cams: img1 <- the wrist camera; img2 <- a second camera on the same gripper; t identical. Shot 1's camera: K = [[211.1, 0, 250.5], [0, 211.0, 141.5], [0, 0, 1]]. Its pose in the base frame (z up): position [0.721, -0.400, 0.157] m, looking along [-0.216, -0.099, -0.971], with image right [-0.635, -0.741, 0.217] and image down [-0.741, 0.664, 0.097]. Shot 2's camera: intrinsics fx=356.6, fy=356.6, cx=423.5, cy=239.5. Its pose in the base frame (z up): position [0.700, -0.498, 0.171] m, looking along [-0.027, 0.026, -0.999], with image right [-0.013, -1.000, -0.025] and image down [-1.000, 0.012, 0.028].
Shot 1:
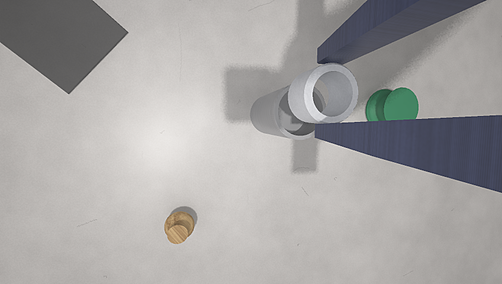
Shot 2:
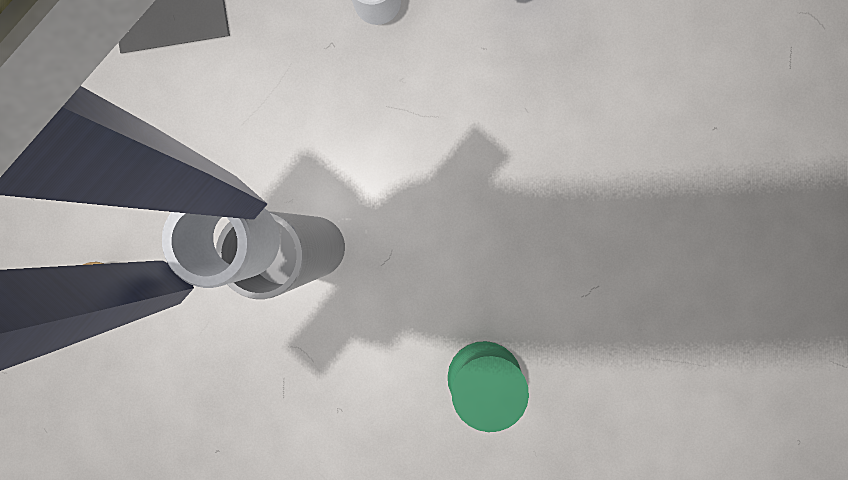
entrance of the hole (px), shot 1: (301, 111)
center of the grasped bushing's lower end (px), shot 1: (311, 97)
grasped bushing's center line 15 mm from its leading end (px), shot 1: (331, 94)
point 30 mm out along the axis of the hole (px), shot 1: (336, 108)
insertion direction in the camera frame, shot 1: [-0.22, -0.10, 0.97]
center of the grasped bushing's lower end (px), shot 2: (241, 238)
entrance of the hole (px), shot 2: (258, 255)
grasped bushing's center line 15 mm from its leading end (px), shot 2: (206, 242)
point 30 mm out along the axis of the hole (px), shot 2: (199, 263)
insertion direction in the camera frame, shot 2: [0.03, -0.03, 1.00]
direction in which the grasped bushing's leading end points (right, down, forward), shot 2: [0.05, -0.06, 1.00]
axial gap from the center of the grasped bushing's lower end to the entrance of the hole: 15 mm
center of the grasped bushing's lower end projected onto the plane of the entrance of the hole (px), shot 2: (265, 237)
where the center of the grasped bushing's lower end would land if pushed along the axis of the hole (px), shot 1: (297, 100)
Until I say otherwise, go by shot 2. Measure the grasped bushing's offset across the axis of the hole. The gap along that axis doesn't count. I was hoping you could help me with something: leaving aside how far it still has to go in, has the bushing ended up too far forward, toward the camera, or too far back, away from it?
forward
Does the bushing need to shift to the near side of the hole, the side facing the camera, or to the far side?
far
